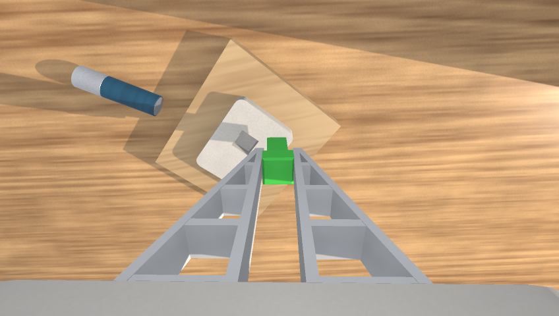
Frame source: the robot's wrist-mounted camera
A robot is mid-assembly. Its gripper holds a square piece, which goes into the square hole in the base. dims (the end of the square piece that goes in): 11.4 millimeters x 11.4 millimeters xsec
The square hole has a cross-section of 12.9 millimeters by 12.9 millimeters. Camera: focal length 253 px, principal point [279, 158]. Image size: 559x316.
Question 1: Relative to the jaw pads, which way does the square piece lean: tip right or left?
left
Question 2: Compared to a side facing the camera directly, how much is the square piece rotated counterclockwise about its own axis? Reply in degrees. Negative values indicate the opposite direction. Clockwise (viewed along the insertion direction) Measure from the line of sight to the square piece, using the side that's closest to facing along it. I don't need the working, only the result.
-2
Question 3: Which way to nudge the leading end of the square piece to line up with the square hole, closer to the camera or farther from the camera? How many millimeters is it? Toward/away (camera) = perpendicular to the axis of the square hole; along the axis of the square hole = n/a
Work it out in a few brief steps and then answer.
Tip at [276, 145], square hole at [245, 143]
Gap along the axis ≈ 11.3 mm
Pushed straight in, it lands at [276, 138]
Its miss has a component of 8.9 px closer to the camera
Scale that way ≈ 1.42 px/mm
Offset = 8.9 / 1.42 = 6.3 mm
Answer: farther, 6.3 mm
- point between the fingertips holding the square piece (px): [278, 157]
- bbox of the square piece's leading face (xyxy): [267, 137, 286, 154]
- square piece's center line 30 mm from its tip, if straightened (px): [276, 170]
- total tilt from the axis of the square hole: 2°
